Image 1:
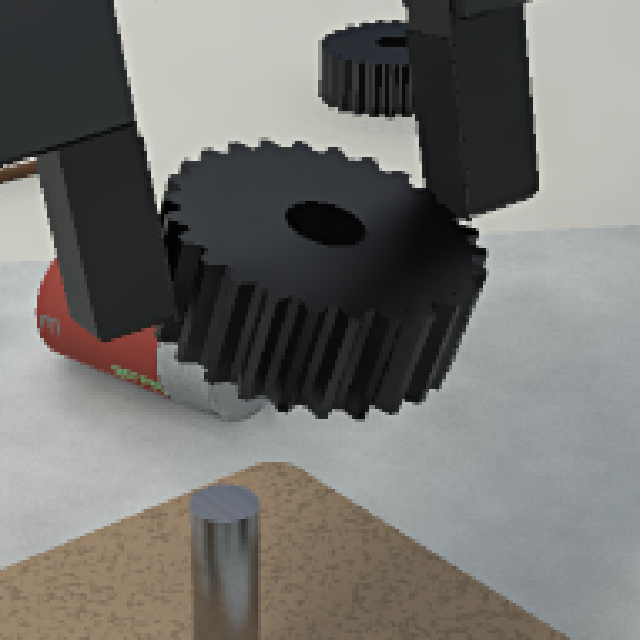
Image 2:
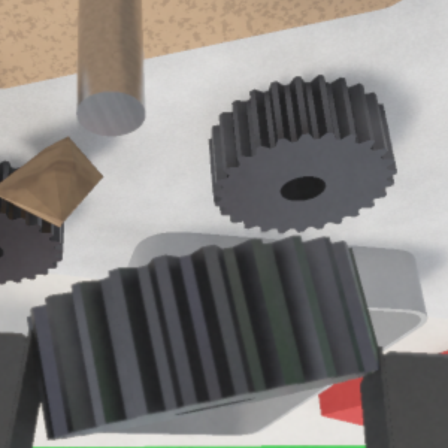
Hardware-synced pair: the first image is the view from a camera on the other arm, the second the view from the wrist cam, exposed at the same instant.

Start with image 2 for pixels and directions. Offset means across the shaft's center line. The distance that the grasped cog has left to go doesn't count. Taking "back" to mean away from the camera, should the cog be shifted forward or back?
forward

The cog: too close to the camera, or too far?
Too far

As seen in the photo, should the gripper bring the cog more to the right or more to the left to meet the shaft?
It should bring it more to the left.

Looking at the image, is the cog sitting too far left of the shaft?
No

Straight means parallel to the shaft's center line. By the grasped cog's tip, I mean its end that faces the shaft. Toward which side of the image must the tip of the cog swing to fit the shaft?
Right

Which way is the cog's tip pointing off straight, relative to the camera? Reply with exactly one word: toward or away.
toward

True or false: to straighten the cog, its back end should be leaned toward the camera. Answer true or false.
true
